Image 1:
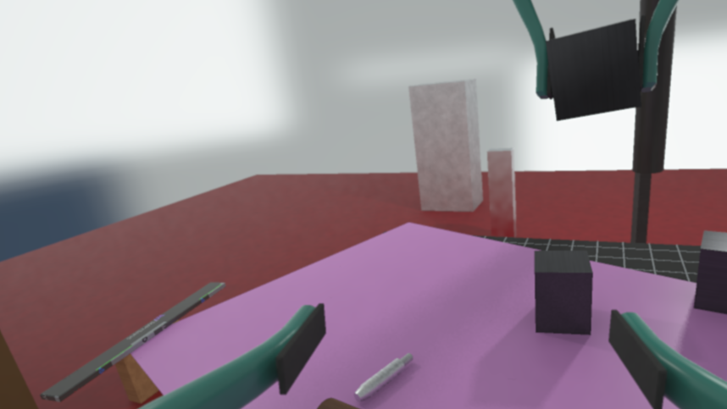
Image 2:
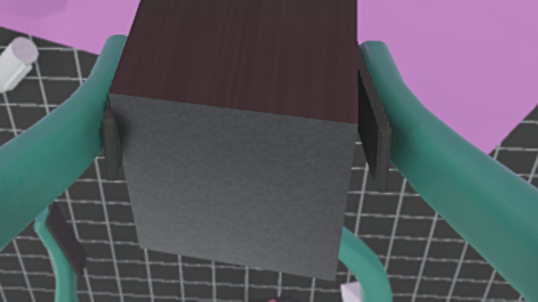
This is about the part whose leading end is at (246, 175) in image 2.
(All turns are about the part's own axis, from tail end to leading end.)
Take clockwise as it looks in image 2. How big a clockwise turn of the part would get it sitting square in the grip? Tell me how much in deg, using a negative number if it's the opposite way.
-6.9

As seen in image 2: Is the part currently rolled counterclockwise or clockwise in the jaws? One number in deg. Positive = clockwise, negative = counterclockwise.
+6.9

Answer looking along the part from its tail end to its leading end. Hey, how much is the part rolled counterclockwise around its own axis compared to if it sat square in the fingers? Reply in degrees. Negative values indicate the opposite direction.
-6.9

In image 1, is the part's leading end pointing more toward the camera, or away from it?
toward
